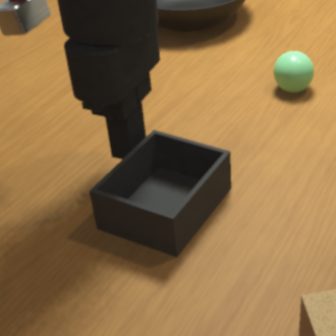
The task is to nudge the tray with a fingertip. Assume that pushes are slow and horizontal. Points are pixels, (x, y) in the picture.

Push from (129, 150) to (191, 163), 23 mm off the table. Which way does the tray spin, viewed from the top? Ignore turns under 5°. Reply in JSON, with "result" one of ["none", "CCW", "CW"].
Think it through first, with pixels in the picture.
In the picture, it goes mostly right.
The center of mass is at (165, 194). Projected to the push's height, it's at (164, 187).
The push's line passes above the center of mass.
Pushing right, above the center of mass, turns it clockwise.
Answer: {"result": "CW"}
